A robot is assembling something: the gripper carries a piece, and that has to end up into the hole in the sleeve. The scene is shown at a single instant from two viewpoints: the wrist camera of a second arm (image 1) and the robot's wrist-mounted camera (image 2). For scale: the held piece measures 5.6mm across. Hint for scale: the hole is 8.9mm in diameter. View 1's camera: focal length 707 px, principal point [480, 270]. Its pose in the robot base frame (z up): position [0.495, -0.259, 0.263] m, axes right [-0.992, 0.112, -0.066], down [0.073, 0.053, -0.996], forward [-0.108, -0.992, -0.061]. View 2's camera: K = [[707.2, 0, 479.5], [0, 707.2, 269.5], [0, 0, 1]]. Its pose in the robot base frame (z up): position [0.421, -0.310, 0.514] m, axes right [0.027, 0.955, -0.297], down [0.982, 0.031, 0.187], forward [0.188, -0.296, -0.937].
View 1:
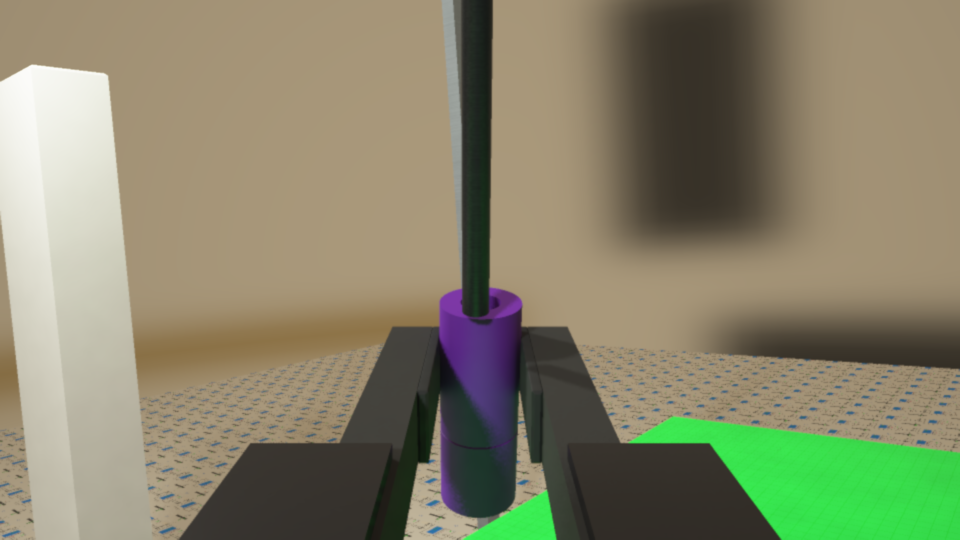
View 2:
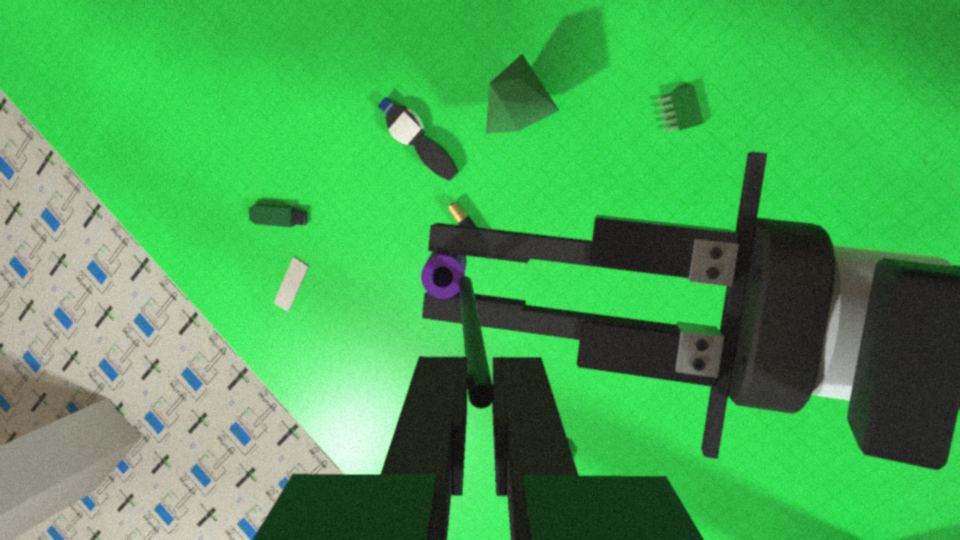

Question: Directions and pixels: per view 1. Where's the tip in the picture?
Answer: [475, 311]

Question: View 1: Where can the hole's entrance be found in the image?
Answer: [480, 302]

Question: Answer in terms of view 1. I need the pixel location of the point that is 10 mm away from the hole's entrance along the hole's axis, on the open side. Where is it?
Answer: [481, 258]

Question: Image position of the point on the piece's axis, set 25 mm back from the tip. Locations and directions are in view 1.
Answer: [476, 193]

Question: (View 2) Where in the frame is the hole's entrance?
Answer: [442, 277]

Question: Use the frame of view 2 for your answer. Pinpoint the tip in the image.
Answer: [465, 282]

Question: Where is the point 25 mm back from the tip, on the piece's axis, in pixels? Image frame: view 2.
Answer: [467, 294]

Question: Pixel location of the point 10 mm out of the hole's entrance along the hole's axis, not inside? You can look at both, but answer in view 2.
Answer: [441, 280]

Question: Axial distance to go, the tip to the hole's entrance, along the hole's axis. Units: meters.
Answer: 0.0021 m

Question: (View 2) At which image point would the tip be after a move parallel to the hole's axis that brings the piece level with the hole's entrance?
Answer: [465, 281]

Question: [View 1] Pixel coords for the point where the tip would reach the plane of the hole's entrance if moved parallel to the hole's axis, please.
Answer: [475, 320]

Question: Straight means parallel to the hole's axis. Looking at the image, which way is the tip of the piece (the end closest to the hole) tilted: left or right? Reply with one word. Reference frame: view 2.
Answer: left

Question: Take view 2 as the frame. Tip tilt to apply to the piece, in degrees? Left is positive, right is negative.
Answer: -3°

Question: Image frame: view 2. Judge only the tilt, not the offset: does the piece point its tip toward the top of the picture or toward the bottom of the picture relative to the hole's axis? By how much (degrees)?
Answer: 1° up

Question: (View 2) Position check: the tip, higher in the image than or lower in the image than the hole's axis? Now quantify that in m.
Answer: 0.0020 m lower

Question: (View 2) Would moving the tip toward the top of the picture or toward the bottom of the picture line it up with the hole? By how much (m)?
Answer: 0.0020 m up

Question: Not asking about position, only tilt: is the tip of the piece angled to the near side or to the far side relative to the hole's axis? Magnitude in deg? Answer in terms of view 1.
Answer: 3° to the far side

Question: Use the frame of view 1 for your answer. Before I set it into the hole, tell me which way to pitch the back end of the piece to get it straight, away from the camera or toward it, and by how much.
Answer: Away from the camera by 3°

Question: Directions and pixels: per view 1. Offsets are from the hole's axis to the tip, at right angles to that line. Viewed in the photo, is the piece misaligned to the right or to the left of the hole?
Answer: Left

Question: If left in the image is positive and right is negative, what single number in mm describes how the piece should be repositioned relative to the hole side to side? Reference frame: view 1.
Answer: -1.1 mm
